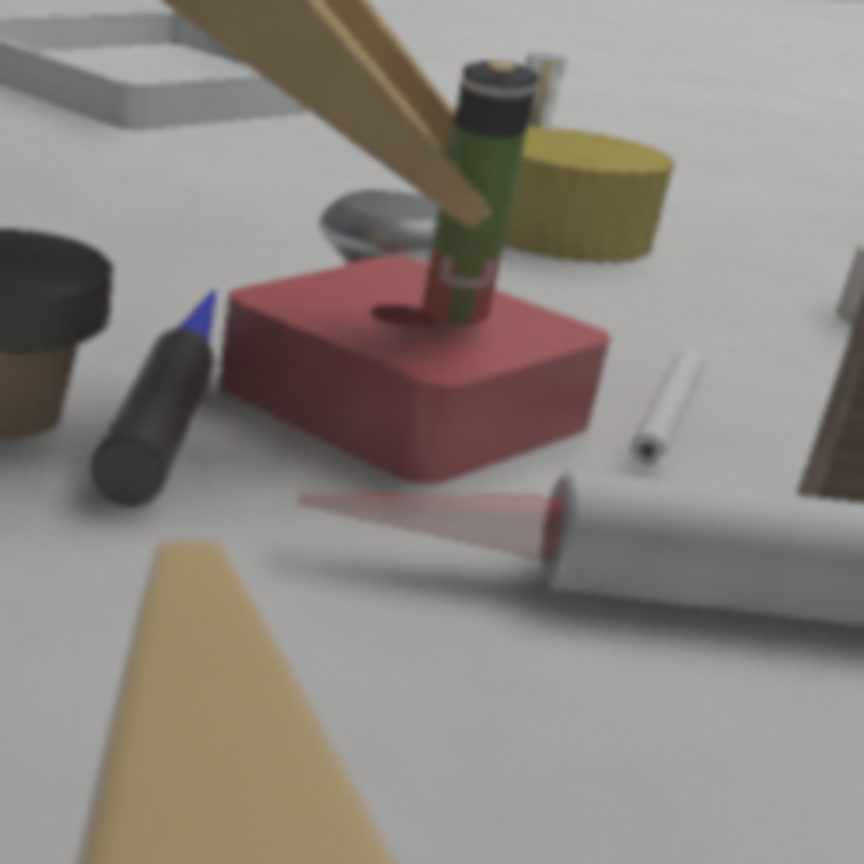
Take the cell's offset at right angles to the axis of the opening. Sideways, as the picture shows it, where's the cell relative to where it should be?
Too far right

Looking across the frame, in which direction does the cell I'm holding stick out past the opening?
To the right.

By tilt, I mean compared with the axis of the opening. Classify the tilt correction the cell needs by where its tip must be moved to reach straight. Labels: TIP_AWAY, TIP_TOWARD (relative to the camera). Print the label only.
TIP_TOWARD
